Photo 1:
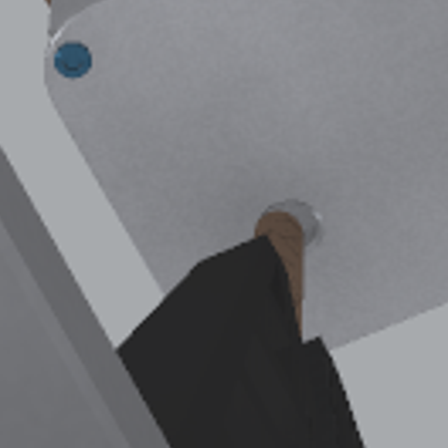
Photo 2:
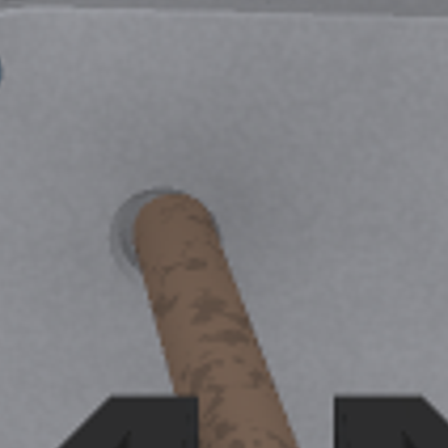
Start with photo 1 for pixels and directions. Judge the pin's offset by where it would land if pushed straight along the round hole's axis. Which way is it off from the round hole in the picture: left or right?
Left
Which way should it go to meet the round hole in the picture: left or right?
Right
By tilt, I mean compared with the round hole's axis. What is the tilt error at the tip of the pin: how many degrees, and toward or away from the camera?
15° away from the camera
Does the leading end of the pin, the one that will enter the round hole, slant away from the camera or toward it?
away
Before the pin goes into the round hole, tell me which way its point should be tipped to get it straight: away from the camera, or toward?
Toward
